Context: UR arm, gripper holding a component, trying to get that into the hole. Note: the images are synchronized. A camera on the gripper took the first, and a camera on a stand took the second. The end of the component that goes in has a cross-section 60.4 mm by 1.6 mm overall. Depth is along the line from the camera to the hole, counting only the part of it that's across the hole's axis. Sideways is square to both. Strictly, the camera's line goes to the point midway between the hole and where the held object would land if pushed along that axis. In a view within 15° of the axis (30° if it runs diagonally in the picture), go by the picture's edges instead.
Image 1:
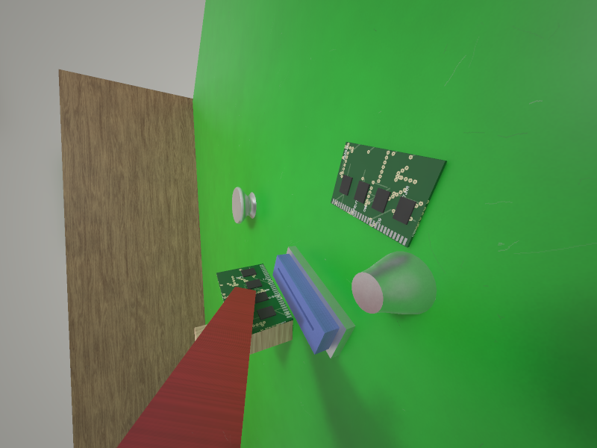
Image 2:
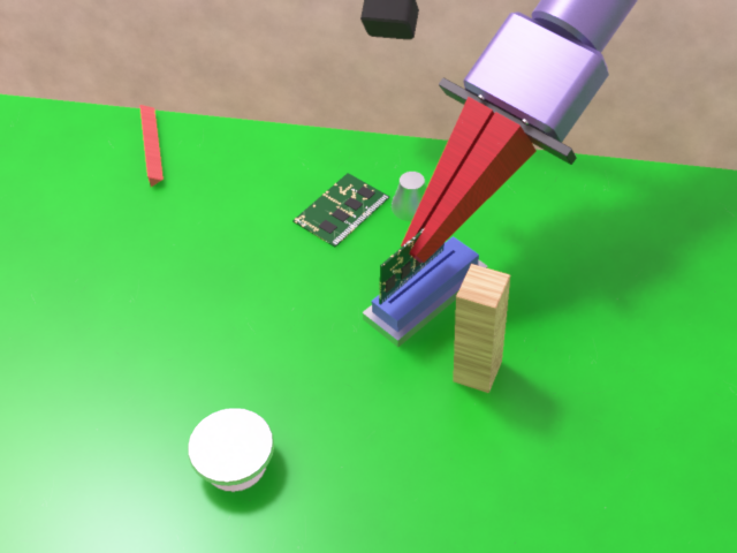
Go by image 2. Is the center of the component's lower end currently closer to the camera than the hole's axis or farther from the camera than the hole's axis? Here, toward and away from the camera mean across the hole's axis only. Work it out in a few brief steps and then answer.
Image 2: leading end at x=411, y=276, hole at x=422, y=276
Image 1: leading end at x=276, y=288, hole at x=293, y=295
Let g be the gap along the axis, d the offset away from image 2's camera, and s the offset to the right in image 2
s ≈ -6.8 mm
In image 2 it looks -0.3 mm out along the axis: 0.64 g + 0.77 d + 0.01 s = -0.3
In image 1 it looks 12.0 mm out along the axis: 0.89 g - 0.44 d + 0.07 s = 12.0
Solving: g = 9.8 mm, d = -8.5 mm
Answer: closer

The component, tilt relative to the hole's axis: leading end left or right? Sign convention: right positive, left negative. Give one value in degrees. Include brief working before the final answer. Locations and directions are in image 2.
Leading end at x=411, y=276
30 mm back along its center line: x=414, y=247
If it were straight, that would be at x=411, y=245
The difference has a component of 2.5 px right
At about 1.62 px/mm, that's 2.5 / 1.62 = 1.5 mm
Its back end leans asin(1.5 / 30) = 3° that way, so its leading end points left
Answer: -3

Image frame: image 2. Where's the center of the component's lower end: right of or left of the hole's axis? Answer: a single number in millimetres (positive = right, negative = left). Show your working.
Leading end at x=411, y=276, hole at x=422, y=276
Gap along the axis ≈ 9.7 mm
Pushed straight in, it lands at x=412, y=286
Its miss has a component of 10.5 px left
Scale that way ≈ 1.54 px/mm
Offset = 10.5 / 1.54 = 6.8 mm
Answer: -6.8

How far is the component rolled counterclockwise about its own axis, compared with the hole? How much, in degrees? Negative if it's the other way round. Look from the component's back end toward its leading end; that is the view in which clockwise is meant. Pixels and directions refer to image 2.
3

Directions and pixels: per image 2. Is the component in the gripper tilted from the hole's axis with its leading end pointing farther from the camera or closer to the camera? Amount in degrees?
3 deg farther
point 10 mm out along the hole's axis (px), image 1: x=281, y=297
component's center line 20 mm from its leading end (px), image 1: x=251, y=294
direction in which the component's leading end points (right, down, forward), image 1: [0.88, -0.11, 0.45]
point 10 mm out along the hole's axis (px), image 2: x=422, y=266
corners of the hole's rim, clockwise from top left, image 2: x=387, y=301, x=452, y=249, x=455, y=251, x=390, y=303
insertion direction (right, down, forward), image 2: [0.04, 0.64, 0.77]
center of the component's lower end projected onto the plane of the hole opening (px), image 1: x=287, y=285

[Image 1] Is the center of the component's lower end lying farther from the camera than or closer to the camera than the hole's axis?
farther

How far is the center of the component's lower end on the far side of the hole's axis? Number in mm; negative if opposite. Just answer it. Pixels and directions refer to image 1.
7.6
